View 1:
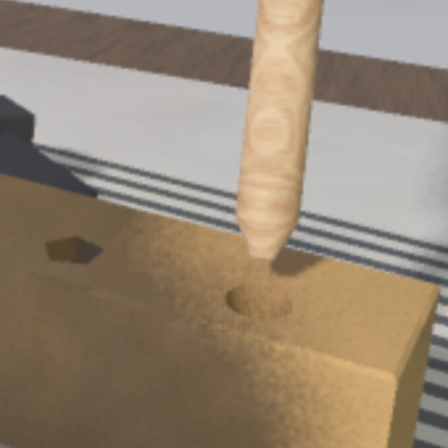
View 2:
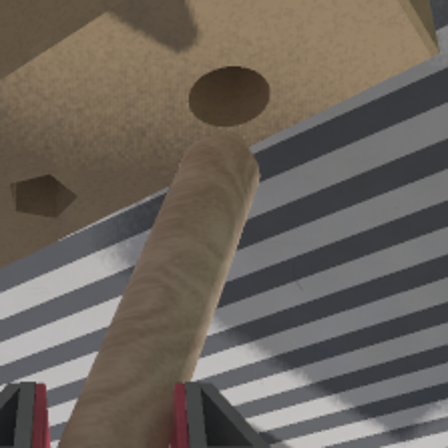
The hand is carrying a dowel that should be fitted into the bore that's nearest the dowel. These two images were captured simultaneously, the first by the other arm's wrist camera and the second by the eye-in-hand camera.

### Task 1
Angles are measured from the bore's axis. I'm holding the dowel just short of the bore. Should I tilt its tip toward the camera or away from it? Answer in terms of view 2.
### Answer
Toward the camera.
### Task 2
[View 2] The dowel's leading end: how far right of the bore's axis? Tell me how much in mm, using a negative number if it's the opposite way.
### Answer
-0.3
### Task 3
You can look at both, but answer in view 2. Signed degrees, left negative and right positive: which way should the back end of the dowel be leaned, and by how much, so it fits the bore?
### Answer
+15°
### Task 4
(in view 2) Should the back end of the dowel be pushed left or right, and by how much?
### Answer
Right, 15°
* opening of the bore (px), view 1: (258, 301)
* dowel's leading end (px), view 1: (262, 257)
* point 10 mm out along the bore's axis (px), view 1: (264, 250)
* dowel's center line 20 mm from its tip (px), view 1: (275, 141)
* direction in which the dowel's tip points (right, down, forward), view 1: [-0.11, 0.99, 0.00]
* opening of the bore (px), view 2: (229, 97)
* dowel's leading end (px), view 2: (230, 144)
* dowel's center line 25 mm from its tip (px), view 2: (186, 259)
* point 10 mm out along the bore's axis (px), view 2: (233, 151)
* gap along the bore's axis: 8.6 mm
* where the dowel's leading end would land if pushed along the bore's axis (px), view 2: (227, 98)
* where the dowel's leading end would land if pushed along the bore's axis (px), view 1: (257, 301)
